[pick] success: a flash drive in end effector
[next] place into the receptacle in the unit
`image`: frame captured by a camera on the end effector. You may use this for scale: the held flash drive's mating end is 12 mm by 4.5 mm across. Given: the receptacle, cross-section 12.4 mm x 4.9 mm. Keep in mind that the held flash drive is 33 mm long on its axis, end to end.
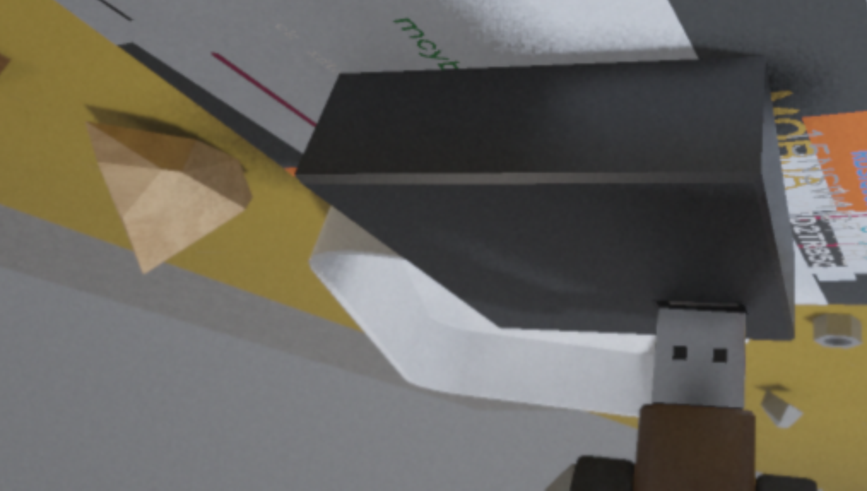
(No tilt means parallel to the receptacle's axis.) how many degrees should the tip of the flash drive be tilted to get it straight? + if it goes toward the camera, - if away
-7°
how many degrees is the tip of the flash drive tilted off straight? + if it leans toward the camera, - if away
+7°
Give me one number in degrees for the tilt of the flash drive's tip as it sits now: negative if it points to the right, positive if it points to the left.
+2°
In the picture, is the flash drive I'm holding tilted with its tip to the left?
Yes
